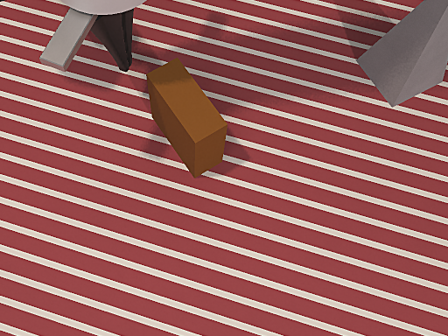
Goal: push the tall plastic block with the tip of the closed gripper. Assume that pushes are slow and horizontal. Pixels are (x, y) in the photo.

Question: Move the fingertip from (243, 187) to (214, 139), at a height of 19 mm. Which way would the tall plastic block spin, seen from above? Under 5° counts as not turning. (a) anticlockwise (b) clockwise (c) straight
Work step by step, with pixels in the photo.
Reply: In the photo, it goes mostly up.
The center of mass is at (186, 120). Projected to the push's height, it's at (186, 128).
The push's line passes right of the center of mass.
Pushing up, right of the center of mass, turns it counterclockwise.
Answer: a
